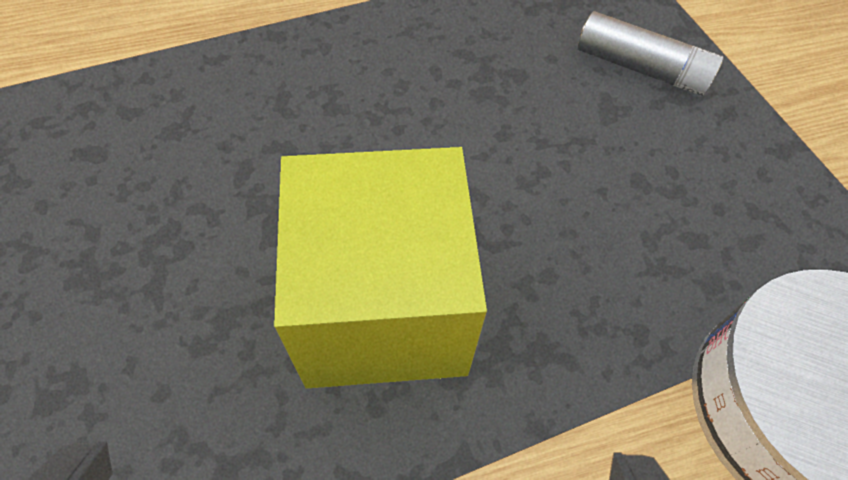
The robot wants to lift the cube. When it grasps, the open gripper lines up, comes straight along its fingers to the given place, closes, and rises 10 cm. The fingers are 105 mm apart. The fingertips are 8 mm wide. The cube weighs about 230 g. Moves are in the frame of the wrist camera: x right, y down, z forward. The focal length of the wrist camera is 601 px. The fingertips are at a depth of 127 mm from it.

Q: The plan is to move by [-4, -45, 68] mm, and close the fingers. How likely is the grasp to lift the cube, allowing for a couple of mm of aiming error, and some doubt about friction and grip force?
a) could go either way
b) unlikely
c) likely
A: c

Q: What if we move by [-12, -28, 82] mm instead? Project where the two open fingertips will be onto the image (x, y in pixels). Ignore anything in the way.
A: [200, 290] and [503, 298]

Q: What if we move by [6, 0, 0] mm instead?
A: [137, 456] and [636, 467]

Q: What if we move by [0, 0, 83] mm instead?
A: [234, 371] and [536, 377]

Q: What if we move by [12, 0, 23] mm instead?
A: [209, 423] and [630, 432]
